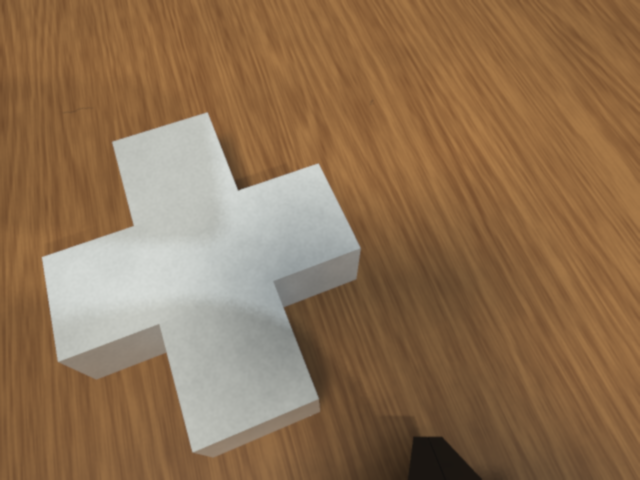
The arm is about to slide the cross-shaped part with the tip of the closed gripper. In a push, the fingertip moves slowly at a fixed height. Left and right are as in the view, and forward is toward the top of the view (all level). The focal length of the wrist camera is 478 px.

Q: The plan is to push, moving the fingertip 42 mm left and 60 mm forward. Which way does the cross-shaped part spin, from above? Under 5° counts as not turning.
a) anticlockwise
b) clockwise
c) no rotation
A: a
